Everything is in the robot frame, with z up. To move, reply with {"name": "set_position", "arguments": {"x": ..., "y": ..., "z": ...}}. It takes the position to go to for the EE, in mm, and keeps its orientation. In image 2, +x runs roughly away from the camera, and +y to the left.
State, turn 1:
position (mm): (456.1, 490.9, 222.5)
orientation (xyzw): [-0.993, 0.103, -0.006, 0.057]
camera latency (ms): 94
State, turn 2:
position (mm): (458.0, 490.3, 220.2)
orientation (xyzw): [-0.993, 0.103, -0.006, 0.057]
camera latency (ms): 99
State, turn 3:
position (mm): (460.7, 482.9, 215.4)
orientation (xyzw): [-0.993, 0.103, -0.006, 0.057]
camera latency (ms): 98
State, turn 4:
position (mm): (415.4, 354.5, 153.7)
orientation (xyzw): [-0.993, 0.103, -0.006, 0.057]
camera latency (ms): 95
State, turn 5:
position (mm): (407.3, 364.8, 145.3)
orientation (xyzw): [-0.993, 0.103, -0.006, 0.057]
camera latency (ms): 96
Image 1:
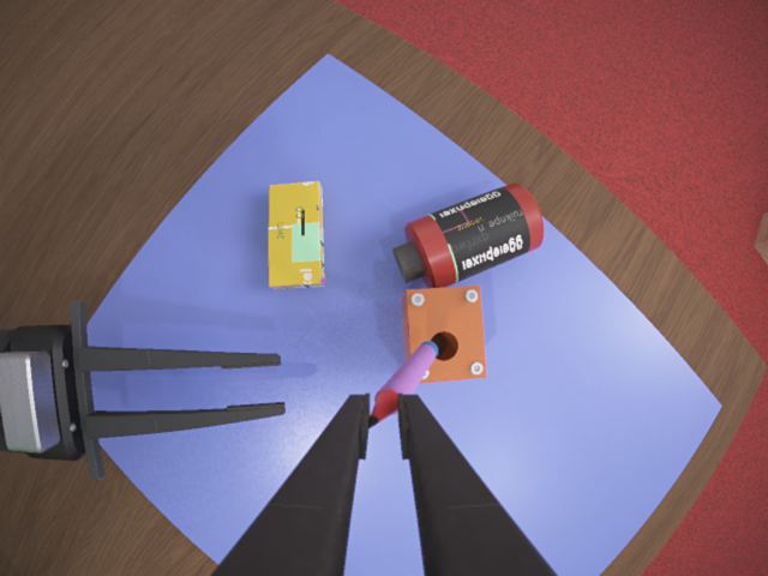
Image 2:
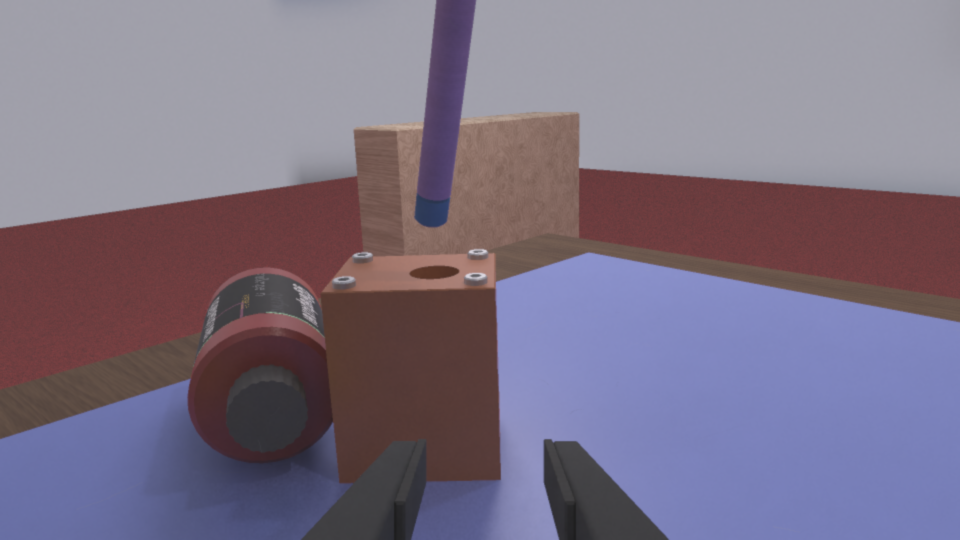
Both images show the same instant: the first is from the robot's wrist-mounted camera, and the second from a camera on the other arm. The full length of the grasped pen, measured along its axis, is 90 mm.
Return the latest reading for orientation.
[-0.993, 0.103, -0.006, 0.057]
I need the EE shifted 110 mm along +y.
{"name": "set_position", "arguments": {"x": 407.3, "y": 474.8, "z": 145.3}}
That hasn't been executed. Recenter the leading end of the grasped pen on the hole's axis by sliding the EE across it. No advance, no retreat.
{"name": "set_position", "arguments": {"x": 417.1, "y": 364.0, "z": 145.3}}
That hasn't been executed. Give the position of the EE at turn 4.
(415.4, 354.5, 153.7)
